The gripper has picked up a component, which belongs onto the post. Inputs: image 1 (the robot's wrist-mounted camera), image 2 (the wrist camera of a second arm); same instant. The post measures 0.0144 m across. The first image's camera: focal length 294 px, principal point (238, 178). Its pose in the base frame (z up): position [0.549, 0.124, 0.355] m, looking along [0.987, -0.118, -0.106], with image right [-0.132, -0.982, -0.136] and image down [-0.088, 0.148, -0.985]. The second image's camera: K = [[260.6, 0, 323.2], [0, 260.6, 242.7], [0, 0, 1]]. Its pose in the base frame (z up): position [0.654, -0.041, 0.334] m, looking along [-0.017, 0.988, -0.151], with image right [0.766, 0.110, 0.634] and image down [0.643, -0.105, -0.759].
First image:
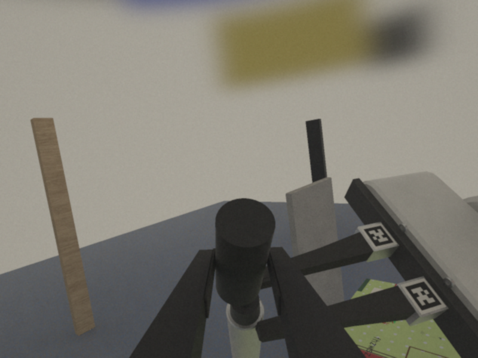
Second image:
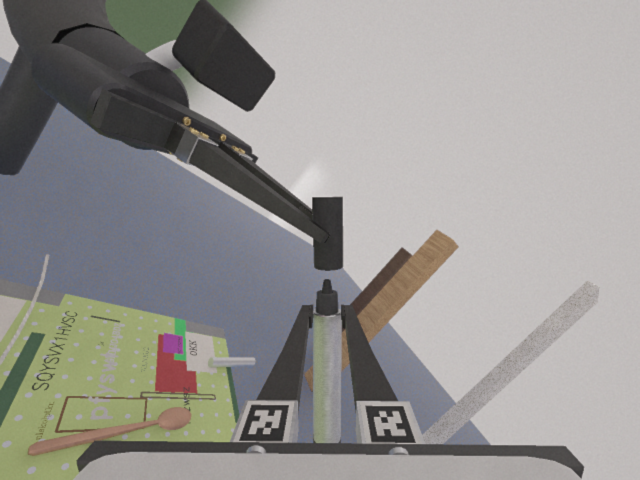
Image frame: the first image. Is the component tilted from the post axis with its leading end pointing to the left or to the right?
Left

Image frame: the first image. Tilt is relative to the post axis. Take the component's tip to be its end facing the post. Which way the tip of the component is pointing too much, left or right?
It points too much to the left.

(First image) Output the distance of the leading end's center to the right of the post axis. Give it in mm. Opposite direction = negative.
-2.6

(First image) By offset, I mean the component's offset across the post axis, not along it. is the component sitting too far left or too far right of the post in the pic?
too far left

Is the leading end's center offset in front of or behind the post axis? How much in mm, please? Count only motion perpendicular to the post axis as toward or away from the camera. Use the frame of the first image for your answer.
0.3 mm behind

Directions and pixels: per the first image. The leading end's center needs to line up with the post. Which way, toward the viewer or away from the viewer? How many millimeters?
0.3 mm toward
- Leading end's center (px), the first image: (238, 283)
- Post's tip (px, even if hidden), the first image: (244, 292)
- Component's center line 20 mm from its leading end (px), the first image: (241, 258)
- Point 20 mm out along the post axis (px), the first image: (244, 269)
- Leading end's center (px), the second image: (328, 266)
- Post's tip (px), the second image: (327, 279)
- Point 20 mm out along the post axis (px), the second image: (327, 247)
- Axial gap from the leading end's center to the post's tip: 7.7 mm
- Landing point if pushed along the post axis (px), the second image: (328, 278)
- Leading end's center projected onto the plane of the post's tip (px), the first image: (238, 291)

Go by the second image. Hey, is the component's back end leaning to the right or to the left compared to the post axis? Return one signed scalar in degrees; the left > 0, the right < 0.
1
